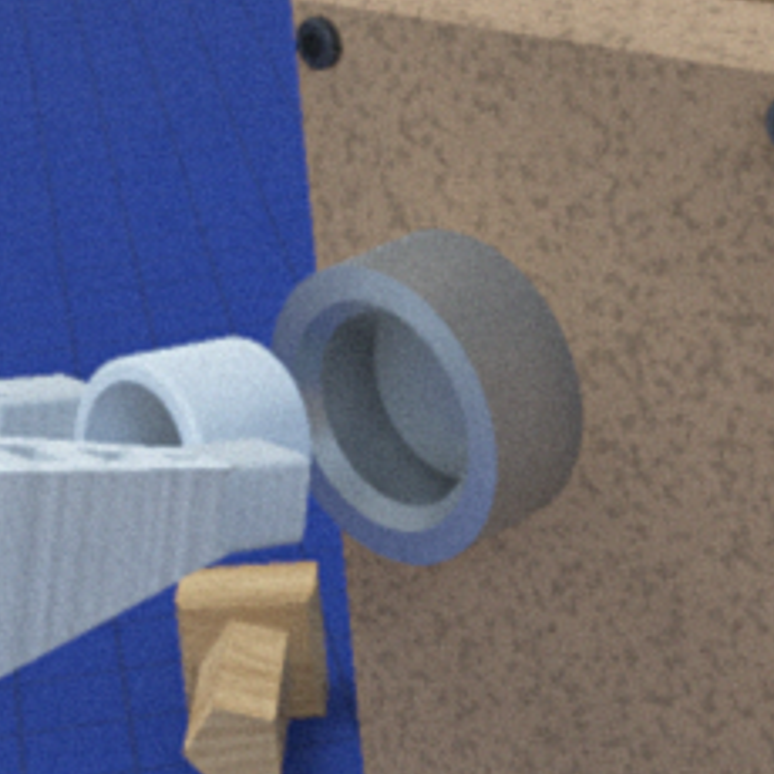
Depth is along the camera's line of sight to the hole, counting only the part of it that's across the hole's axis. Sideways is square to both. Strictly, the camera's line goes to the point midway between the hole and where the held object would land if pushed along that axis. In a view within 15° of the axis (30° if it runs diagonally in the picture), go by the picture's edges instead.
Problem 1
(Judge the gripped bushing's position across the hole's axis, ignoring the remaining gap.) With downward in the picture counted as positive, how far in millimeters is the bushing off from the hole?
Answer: -4.2 mm
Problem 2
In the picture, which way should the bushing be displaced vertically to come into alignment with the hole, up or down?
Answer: Down
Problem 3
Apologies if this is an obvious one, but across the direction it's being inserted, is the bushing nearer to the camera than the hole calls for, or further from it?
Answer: further
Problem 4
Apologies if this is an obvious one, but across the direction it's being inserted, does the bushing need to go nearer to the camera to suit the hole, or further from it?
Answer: nearer
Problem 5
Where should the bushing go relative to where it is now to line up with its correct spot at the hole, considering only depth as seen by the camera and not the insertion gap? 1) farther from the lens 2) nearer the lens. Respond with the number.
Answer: 2
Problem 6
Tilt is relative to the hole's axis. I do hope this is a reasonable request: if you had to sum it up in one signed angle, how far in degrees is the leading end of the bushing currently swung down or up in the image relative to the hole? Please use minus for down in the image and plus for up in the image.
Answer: -9.0°
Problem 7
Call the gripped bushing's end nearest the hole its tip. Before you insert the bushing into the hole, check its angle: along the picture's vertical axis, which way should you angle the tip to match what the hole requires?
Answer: Up
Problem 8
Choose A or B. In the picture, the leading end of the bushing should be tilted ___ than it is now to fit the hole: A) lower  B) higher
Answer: B
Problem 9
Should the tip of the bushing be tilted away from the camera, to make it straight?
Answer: No
